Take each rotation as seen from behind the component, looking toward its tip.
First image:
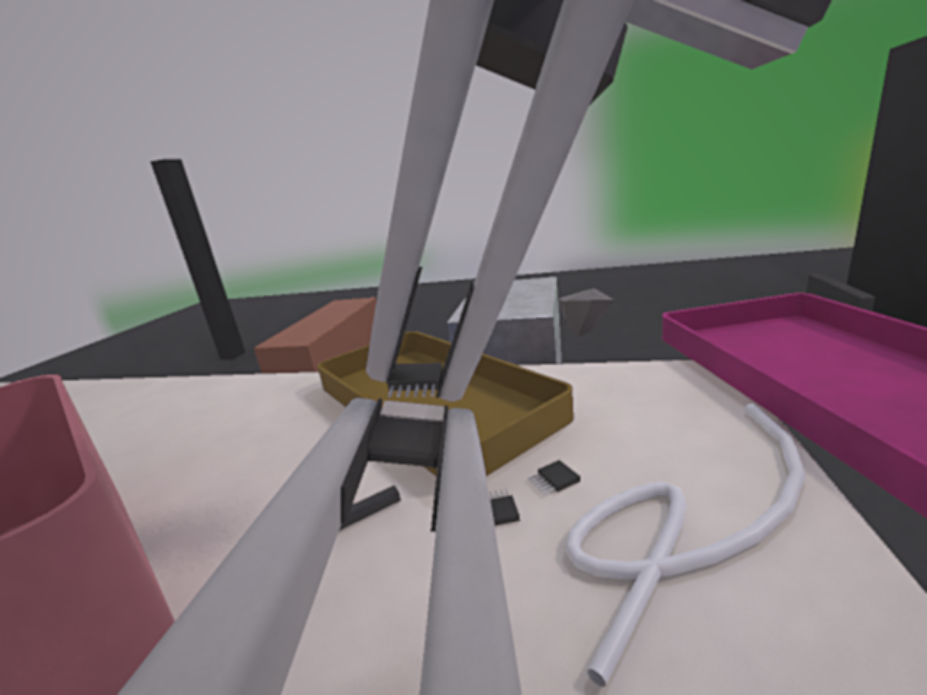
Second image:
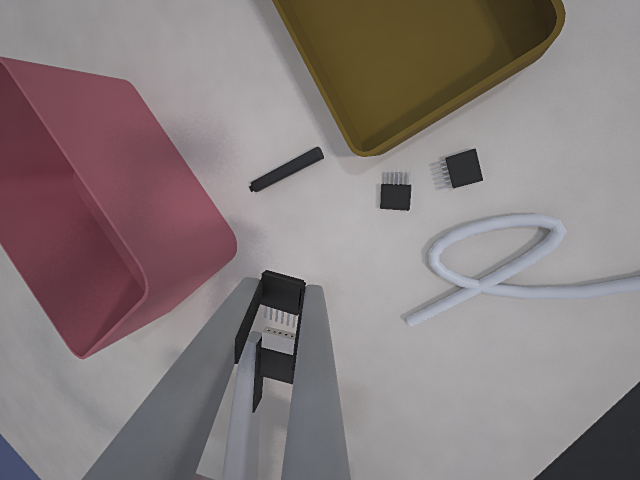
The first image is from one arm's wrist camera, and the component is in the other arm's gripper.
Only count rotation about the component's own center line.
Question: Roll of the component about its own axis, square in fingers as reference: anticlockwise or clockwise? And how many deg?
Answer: clockwise, 18.6°
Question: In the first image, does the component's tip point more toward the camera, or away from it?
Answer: toward
